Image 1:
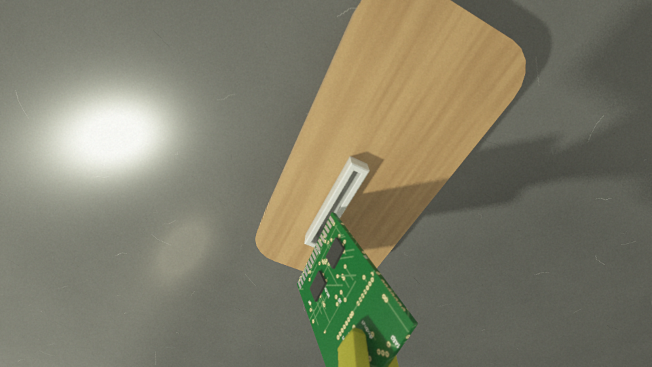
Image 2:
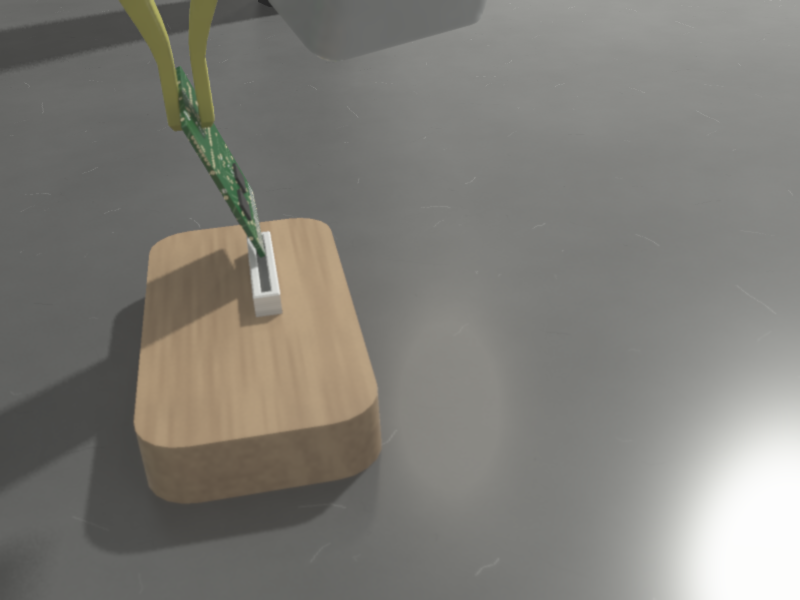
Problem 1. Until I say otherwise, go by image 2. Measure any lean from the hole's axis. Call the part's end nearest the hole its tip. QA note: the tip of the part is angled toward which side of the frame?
Right
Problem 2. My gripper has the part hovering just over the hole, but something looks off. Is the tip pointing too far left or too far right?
Too far right.
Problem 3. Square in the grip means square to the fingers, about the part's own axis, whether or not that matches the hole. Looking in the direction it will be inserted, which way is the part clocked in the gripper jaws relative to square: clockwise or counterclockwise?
Counterclockwise
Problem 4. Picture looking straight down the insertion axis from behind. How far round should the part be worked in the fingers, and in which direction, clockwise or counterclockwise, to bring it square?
2° clockwise
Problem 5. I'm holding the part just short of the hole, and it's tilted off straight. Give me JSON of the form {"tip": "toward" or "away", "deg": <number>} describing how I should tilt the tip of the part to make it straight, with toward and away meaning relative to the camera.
{"tip": "toward", "deg": 11}
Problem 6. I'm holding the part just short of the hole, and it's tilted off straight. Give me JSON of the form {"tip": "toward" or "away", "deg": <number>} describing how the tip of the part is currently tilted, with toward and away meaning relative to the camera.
{"tip": "away", "deg": 11}
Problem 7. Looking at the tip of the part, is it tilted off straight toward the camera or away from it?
Away
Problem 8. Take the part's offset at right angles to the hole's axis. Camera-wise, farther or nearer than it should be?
Farther
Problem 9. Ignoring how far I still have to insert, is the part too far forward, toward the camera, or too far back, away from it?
It's too far back.
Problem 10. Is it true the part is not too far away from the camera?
No
